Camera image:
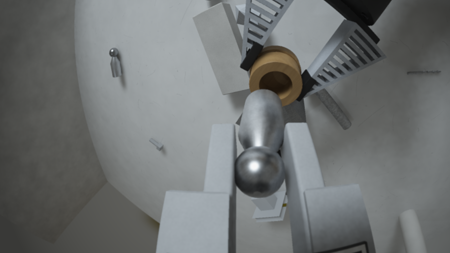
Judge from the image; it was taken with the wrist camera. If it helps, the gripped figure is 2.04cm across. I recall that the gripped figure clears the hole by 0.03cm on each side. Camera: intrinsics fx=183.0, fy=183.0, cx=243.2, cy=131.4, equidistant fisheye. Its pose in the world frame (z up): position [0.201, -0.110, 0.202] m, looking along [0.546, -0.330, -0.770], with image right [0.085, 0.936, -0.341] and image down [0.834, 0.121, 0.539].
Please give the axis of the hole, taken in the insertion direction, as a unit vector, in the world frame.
[-0.20, -0.19, -0.96]
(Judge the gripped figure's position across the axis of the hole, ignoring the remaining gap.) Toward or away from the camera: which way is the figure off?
Away from the camera
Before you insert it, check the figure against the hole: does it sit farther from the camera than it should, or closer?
Farther
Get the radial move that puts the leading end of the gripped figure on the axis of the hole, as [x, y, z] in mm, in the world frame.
[-1.3, 6.7, -1.0]
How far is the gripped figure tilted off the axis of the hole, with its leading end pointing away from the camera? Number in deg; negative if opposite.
7.8
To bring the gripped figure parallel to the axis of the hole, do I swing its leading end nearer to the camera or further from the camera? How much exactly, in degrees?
nearer, 7.8°
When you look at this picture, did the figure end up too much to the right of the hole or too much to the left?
left
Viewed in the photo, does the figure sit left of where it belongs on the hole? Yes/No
Yes
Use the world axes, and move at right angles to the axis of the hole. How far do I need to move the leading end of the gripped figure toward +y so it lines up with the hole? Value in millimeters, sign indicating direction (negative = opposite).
7
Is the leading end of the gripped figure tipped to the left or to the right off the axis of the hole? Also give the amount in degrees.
left, 1.3°
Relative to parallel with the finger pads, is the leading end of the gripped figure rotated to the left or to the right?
right
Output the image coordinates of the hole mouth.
(275, 86)
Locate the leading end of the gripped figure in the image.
(263, 105)
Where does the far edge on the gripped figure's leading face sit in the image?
(263, 120)
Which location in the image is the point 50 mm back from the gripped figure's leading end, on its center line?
(258, 179)
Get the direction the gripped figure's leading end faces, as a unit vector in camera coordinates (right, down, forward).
[0.12, -0.61, 0.79]
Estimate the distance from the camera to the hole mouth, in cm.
11.5 cm
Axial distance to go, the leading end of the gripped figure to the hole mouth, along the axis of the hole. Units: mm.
19 mm
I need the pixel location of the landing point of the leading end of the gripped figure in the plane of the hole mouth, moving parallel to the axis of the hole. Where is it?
(264, 88)
